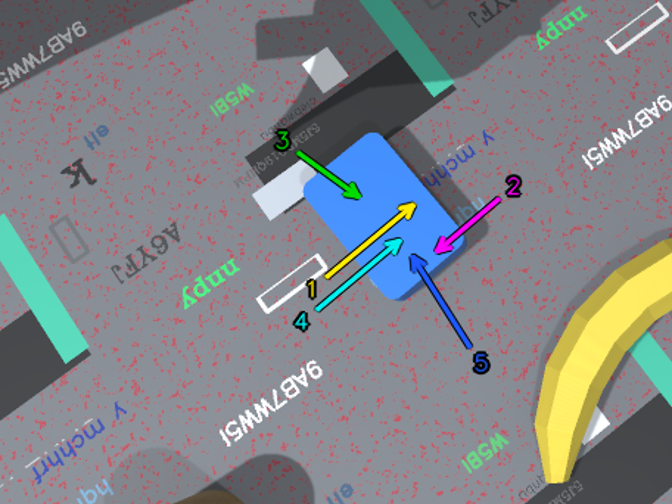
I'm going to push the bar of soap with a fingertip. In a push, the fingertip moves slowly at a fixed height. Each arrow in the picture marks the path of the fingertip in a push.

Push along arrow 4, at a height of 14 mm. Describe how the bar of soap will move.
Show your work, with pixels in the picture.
The push goes from (317, 309) to (399, 241).
In the picture, it goes mostly right.
The center of mass is at (386, 217).
The push's line passes below the center of mass.
Pushing right, below the center of mass, turns it counterclockwise.
Answer: It slides, and turns counterclockwise by about 25° (seen from above).
